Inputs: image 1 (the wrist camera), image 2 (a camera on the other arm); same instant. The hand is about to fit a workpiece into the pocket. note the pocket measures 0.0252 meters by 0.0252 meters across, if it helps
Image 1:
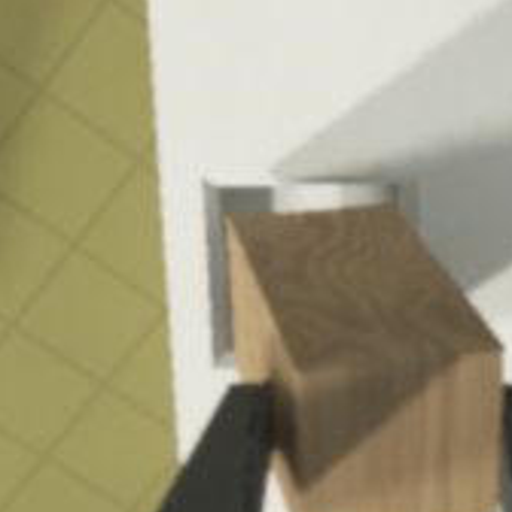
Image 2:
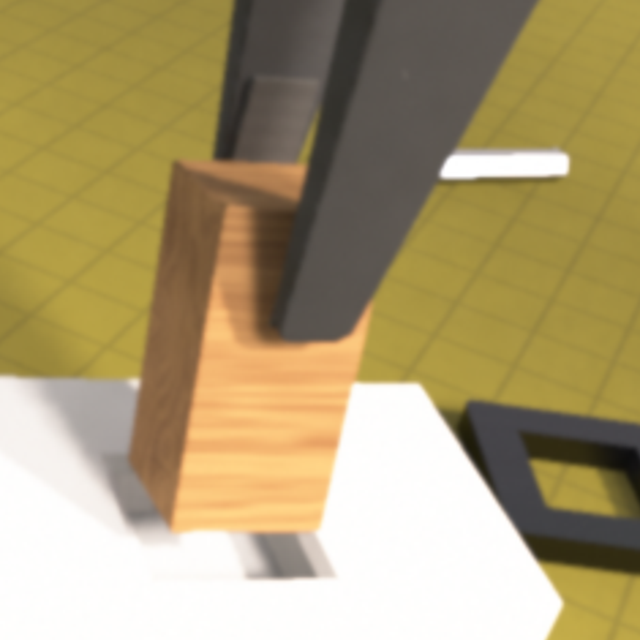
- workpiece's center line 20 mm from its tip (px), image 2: (244, 370)
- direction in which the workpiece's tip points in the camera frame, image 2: [-0.10, 0.89, 0.45]
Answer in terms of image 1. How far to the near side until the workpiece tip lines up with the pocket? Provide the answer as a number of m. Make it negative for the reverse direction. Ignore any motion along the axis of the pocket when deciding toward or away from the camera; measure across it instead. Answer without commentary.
0.0000
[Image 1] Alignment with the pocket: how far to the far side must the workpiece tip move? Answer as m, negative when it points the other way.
0.0000
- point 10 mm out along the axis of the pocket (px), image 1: (313, 304)
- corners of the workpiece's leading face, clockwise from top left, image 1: (230, 218), (388, 204), (388, 346), (238, 363)
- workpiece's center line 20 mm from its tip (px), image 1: (345, 346)
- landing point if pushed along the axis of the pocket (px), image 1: (312, 275)
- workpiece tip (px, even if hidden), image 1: (312, 285)
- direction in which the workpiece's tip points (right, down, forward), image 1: [-0.25, -0.43, 0.87]
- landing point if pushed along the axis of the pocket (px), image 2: (215, 514)
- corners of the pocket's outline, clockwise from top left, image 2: (114, 461), (270, 462), (323, 570), (154, 572)
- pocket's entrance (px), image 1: (312, 275)
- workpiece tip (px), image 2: (221, 496)
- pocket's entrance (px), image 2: (215, 514)
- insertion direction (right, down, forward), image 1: [-0.06, -0.45, 0.89]
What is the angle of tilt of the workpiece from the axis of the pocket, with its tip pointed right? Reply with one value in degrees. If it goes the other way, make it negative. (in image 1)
-11
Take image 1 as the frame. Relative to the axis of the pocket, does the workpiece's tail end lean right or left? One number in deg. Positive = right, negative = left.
+11
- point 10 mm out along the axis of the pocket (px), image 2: (231, 460)
